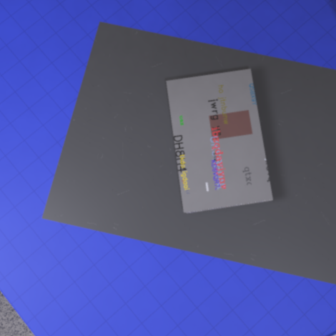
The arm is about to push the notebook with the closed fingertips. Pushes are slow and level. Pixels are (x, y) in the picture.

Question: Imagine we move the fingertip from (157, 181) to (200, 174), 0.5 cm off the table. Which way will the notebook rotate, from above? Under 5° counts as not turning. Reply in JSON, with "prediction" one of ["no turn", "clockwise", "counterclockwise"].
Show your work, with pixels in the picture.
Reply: In the picture, it goes mostly right.
The center of mass is at (218, 140).
The push's line passes below the center of mass.
Pushing right, below the center of mass, turns it counterclockwise.
Answer: {"prediction": "counterclockwise"}
